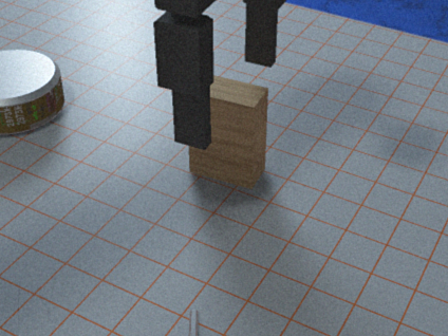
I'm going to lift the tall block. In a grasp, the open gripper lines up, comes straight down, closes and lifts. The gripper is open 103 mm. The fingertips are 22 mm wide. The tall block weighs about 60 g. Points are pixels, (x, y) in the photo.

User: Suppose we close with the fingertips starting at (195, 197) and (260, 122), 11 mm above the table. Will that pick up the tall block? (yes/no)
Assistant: yes
